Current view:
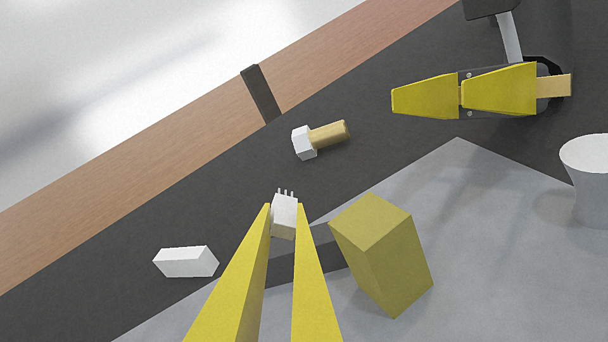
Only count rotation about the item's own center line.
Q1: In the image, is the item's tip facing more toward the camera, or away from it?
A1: Away

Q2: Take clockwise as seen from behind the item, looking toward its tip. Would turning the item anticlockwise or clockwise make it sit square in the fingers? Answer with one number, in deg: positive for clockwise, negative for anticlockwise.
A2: -19
